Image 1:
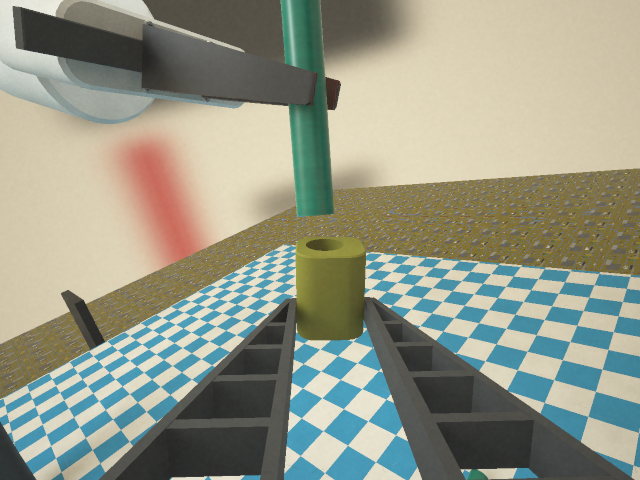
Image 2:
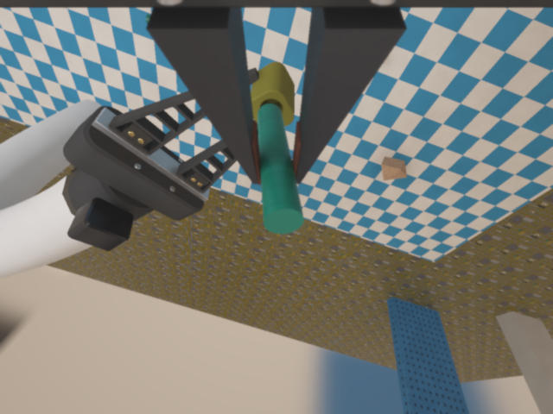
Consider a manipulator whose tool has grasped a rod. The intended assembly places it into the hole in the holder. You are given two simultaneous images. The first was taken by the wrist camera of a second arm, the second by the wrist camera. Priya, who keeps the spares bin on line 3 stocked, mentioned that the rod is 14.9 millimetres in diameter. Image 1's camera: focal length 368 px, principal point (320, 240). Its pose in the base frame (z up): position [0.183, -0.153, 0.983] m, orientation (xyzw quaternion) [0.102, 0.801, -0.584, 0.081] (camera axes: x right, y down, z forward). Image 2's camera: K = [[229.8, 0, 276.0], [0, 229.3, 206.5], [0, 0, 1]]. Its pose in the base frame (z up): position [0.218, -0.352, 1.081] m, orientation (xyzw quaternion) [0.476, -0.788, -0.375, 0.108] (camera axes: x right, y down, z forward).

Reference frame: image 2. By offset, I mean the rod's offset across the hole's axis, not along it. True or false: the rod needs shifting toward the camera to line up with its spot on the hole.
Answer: False
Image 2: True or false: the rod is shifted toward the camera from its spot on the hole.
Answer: True
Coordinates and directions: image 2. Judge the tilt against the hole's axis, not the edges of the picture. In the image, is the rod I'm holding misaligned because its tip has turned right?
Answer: No
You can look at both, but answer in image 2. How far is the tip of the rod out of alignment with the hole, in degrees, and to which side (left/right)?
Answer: 7 degrees, left
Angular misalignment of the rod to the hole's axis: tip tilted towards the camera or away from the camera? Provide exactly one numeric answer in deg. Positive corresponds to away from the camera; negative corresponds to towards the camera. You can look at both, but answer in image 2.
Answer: +10
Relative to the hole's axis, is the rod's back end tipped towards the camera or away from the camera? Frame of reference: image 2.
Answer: towards
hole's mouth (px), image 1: (324, 244)
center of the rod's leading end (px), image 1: (315, 214)
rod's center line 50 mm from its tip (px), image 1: (306, 84)
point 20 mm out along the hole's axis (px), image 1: (324, 195)
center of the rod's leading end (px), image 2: (269, 115)
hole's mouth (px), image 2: (271, 109)
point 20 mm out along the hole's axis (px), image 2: (269, 130)
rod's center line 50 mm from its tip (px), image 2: (276, 168)
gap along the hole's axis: 11.9 mm
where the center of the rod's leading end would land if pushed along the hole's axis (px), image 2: (271, 104)
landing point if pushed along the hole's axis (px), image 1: (315, 243)
